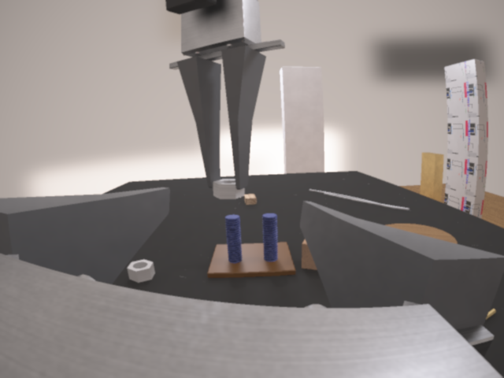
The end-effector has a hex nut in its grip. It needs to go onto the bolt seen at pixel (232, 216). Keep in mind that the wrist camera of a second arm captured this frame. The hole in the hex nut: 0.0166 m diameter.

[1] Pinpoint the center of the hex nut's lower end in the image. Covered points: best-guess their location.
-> (228, 195)
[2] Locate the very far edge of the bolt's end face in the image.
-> (232, 214)
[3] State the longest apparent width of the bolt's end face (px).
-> 14 px
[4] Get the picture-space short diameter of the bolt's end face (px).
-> 4 px
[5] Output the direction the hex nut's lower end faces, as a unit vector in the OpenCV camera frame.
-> [0.00, 0.98, 0.21]
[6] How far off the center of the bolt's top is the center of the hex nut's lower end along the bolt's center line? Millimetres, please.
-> 27.9 mm
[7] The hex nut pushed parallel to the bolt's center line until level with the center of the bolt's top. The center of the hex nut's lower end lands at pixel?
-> (230, 223)
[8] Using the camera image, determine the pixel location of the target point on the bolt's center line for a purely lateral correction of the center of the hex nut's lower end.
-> (230, 190)
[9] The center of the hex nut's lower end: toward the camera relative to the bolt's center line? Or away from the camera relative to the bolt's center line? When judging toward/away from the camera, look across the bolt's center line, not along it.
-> Toward
